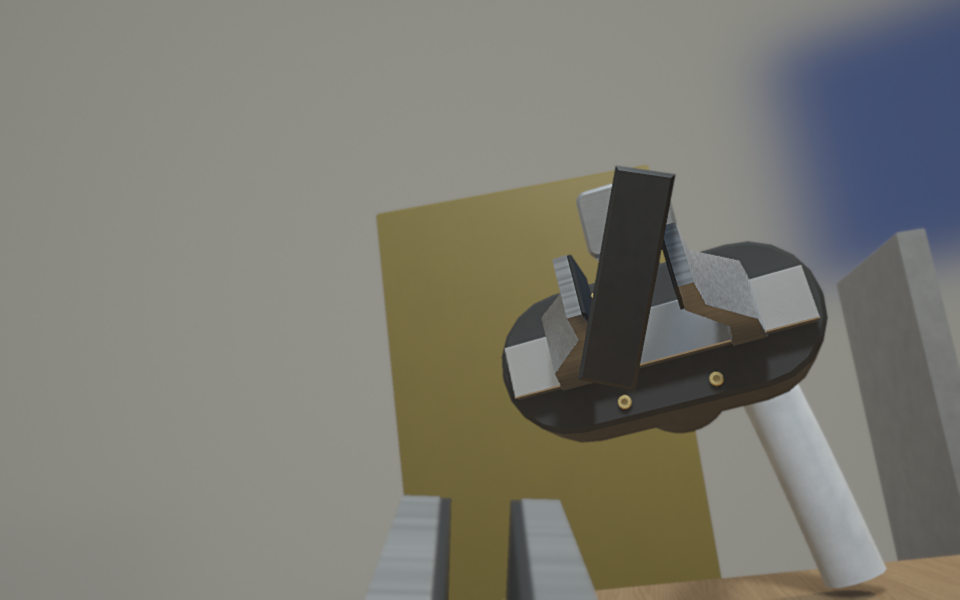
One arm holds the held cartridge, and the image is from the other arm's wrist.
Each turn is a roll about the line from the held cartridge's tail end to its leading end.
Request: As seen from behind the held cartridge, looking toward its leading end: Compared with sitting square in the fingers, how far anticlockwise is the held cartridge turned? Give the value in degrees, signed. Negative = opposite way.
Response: 26.6
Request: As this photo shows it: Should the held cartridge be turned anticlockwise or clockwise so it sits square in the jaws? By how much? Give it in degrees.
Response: 26.6° anticlockwise
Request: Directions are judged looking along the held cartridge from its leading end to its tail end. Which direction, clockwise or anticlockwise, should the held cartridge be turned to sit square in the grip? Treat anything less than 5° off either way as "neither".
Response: anticlockwise
